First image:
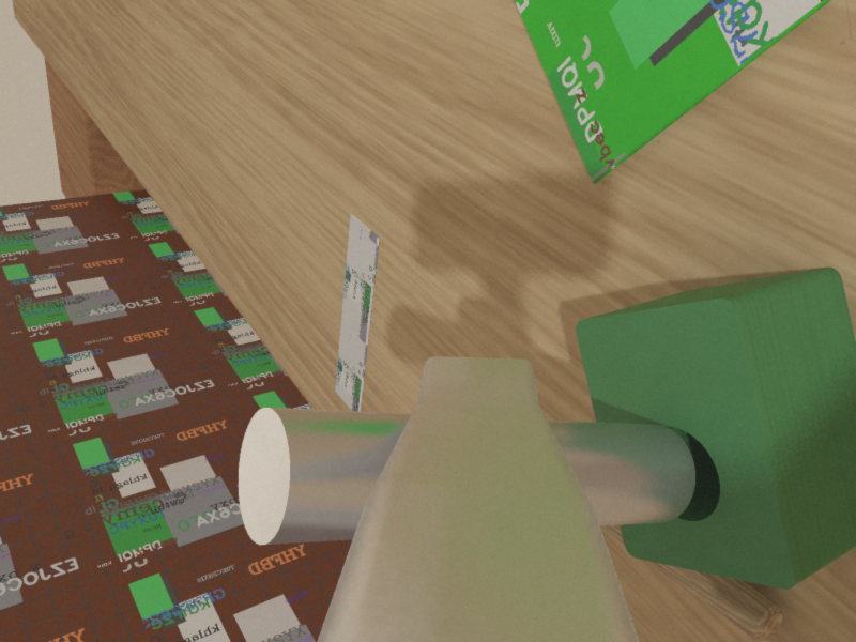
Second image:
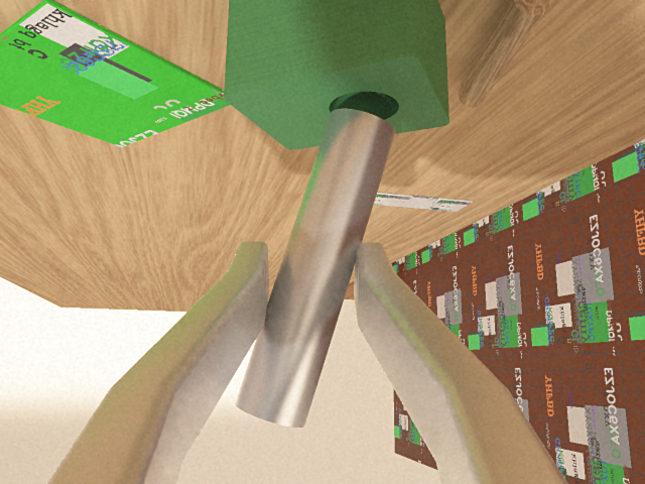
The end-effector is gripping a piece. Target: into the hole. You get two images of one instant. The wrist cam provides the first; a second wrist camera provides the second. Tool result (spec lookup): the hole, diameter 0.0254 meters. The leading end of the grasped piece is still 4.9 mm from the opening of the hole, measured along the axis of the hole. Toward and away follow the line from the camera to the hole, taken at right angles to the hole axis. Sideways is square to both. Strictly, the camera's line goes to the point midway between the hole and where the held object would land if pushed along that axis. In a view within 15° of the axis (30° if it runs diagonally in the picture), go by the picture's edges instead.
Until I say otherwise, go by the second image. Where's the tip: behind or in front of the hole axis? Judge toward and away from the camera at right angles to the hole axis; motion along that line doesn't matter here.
behind
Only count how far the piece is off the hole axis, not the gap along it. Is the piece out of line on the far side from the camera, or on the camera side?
On the far side from the camera, 3 mm.
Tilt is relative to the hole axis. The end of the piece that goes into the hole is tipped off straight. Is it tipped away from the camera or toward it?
toward
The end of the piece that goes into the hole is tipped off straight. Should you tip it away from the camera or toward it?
away
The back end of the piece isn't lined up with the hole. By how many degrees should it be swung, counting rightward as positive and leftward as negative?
+17.2°
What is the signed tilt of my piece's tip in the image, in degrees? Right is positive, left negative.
17.2°
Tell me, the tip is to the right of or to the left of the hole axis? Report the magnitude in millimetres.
0 mm
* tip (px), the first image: [655, 473]
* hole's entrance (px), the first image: [678, 473]
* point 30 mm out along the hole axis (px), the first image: [595, 511]
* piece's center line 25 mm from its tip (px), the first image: [585, 473]
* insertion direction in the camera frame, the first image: [0.83, -0.21, 0.52]
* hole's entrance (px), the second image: [363, 108]
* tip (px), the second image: [362, 124]
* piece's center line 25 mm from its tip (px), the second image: [342, 188]
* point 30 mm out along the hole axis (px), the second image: [364, 187]
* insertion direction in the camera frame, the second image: [0.01, -0.98, 0.22]
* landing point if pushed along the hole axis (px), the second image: [362, 112]
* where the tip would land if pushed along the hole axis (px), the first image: [668, 467]
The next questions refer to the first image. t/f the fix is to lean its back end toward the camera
false
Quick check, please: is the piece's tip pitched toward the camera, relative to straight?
No
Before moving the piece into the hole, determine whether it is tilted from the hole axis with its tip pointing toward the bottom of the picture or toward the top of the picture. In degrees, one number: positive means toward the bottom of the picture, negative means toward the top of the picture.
15.1
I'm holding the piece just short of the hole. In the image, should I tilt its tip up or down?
Up
